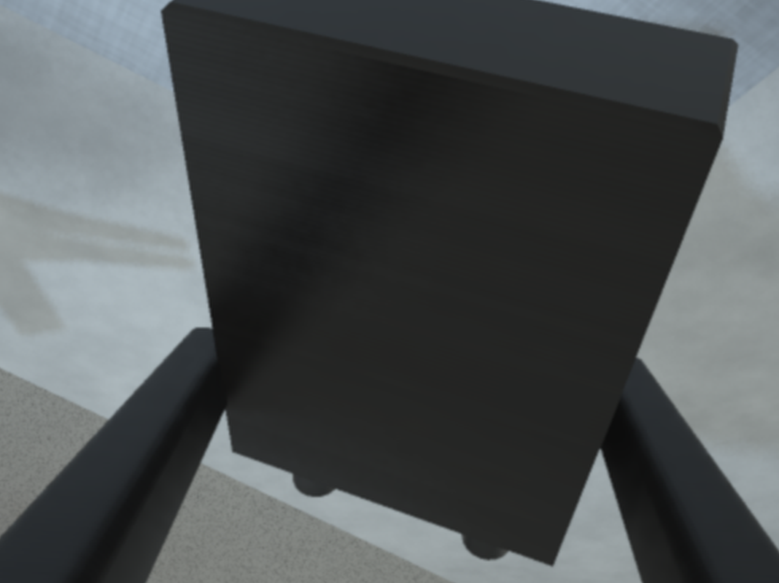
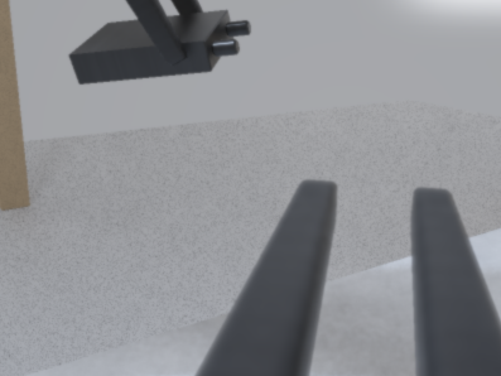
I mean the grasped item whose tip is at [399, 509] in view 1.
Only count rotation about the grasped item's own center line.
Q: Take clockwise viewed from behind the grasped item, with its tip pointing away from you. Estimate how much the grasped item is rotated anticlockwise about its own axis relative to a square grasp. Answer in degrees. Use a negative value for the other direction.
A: -17
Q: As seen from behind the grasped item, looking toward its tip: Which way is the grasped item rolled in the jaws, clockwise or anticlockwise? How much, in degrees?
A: 17 degrees clockwise
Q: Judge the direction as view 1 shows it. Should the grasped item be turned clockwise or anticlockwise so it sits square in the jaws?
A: anticlockwise
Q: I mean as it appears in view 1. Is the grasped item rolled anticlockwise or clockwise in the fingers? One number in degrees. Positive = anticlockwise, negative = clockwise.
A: -17
